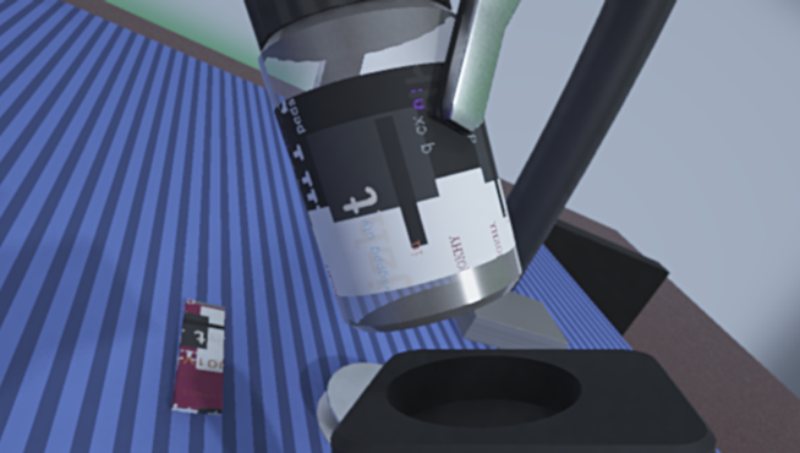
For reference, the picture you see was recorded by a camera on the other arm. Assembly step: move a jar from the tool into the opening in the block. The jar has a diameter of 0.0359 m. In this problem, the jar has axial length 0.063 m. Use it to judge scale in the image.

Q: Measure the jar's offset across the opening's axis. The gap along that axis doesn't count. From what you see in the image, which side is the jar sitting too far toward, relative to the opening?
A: The left

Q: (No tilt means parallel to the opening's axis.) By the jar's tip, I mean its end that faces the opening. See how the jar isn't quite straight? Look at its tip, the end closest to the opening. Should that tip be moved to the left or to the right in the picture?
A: Left

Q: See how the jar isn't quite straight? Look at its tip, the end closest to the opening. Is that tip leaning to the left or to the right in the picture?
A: Right

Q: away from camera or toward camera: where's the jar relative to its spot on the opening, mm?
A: away from camera, 7.7 mm

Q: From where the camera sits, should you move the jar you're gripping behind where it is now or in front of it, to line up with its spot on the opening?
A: In front

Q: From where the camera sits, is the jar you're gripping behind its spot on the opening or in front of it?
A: Behind
